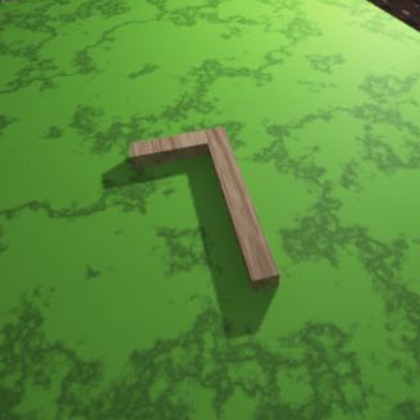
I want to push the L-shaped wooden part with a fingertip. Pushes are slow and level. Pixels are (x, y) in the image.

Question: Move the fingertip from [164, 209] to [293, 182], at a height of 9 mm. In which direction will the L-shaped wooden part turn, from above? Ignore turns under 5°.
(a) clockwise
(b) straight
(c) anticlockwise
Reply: c

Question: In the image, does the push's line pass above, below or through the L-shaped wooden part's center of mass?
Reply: Below it

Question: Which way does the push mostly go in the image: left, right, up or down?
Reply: right
